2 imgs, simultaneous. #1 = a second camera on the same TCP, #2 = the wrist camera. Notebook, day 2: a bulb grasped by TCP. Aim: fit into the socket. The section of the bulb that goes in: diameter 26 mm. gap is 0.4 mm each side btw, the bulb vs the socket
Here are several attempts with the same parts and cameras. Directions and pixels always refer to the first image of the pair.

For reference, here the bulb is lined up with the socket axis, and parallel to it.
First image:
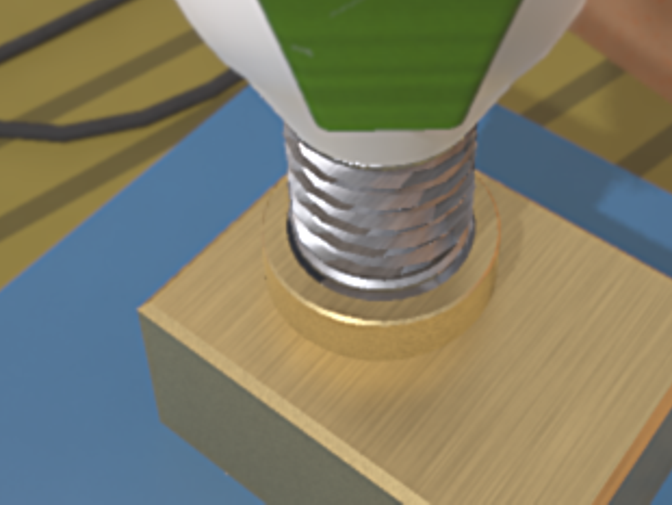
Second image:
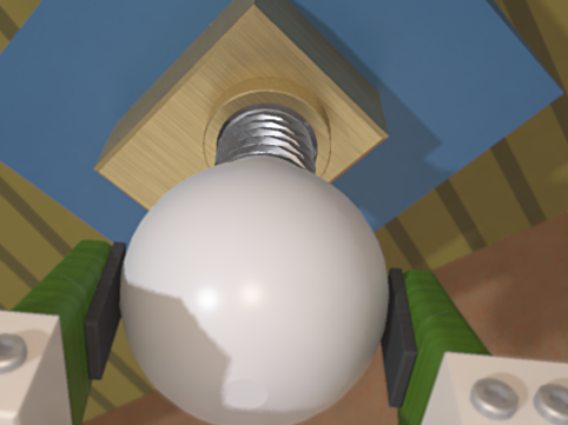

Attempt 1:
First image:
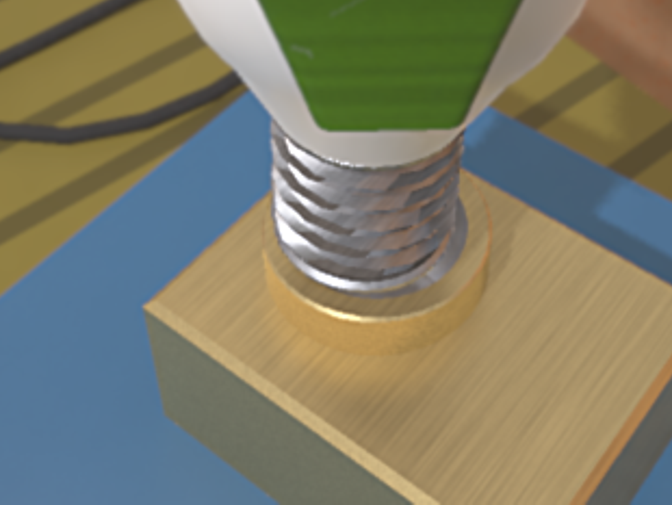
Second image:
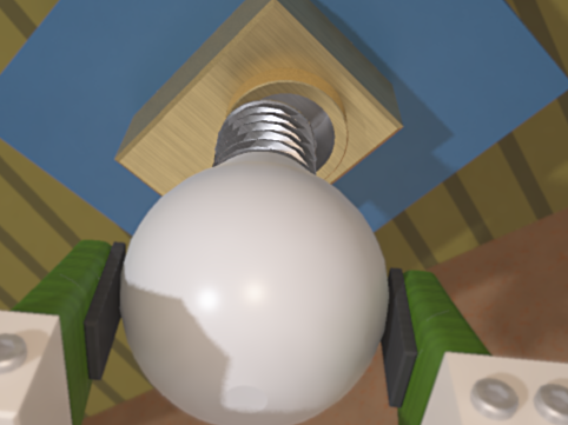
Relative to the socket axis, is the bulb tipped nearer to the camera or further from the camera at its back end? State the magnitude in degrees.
0°
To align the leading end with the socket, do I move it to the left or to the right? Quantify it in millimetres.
2 mm right
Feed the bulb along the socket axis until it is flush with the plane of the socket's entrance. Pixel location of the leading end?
(362, 250)
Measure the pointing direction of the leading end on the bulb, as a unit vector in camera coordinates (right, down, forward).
[-0.05, 0.77, 0.63]
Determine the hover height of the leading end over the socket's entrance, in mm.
6

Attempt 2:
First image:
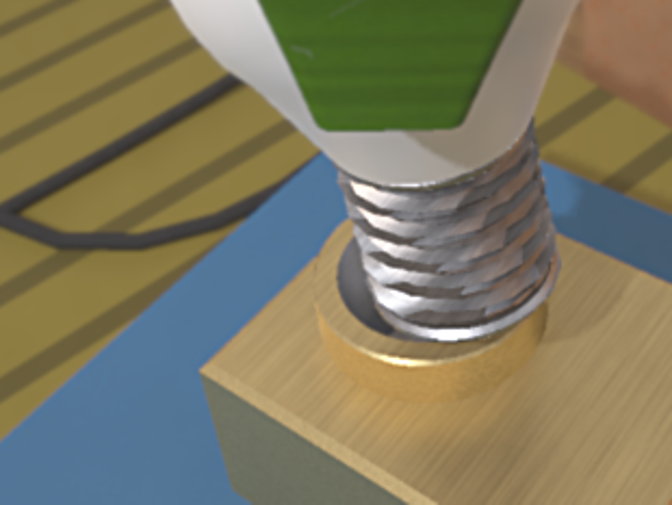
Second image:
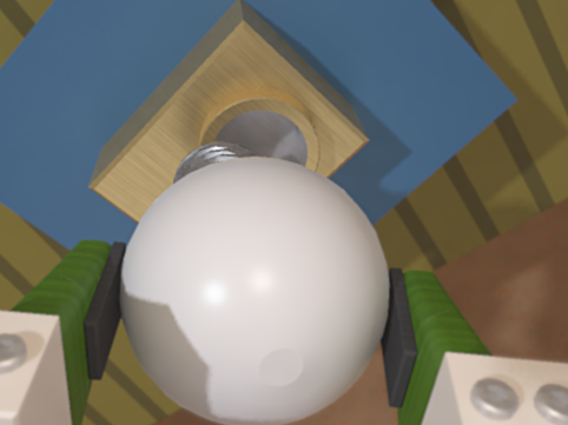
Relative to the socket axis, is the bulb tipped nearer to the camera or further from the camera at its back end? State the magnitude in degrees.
6° further
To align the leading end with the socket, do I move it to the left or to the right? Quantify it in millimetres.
5 mm left
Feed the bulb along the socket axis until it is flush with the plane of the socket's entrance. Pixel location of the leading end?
(469, 325)
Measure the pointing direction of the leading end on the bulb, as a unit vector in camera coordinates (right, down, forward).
[0.21, 0.86, 0.46]
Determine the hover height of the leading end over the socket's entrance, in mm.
9

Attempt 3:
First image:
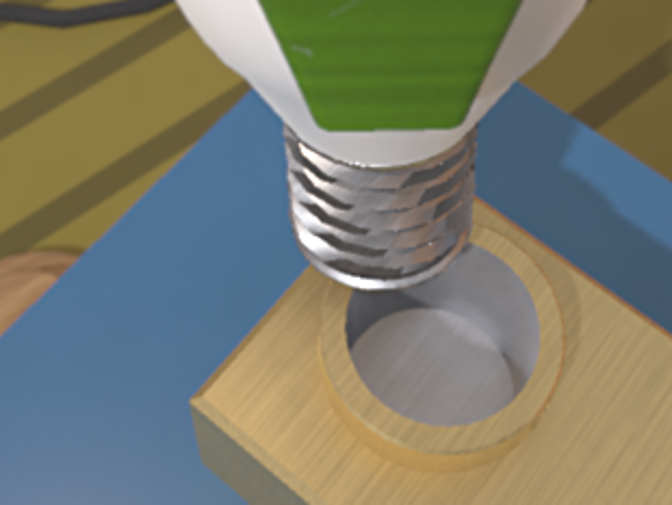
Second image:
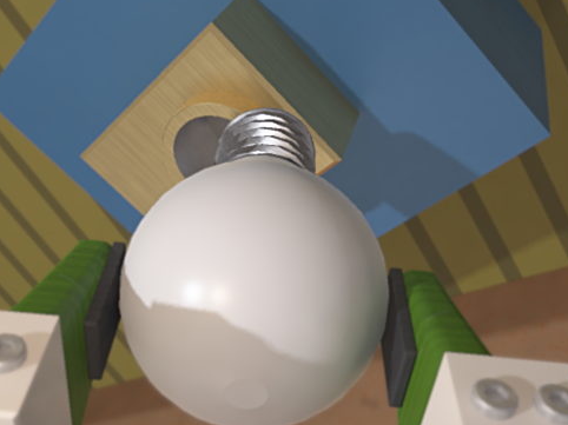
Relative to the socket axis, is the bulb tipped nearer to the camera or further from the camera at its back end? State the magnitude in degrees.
13° further
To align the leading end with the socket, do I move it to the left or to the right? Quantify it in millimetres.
11 mm right
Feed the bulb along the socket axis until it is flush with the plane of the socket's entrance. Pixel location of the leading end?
(379, 231)
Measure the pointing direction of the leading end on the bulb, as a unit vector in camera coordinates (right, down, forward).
[0.00, 0.77, 0.64]
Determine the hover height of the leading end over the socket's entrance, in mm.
3

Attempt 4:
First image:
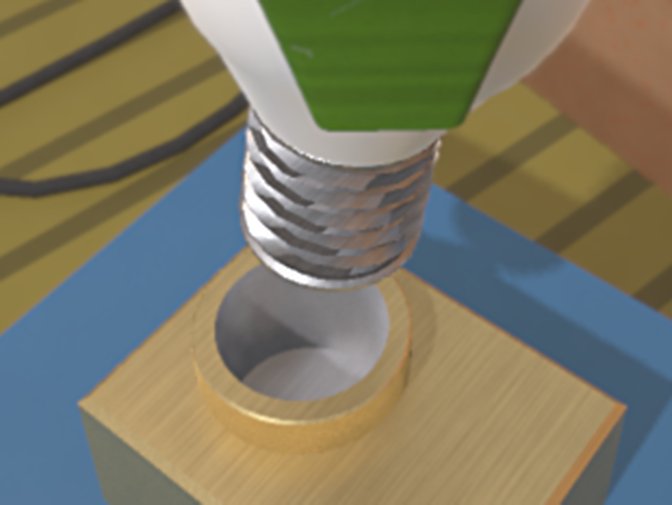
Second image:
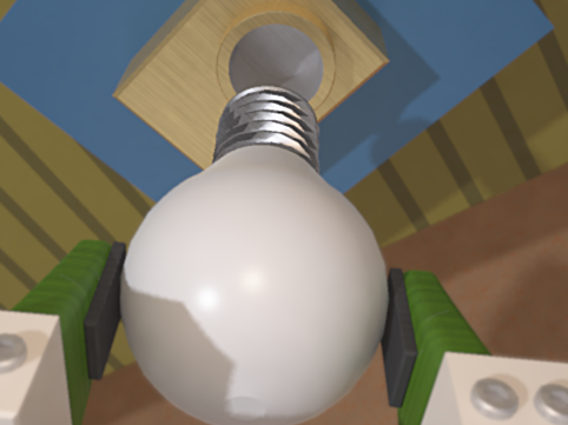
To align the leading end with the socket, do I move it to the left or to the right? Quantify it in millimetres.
5 mm left
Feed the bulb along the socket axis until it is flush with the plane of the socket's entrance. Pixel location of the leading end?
(333, 325)
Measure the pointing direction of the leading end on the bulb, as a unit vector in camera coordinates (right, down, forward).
[-0.14, 0.77, 0.63]
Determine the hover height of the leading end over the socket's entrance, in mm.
25
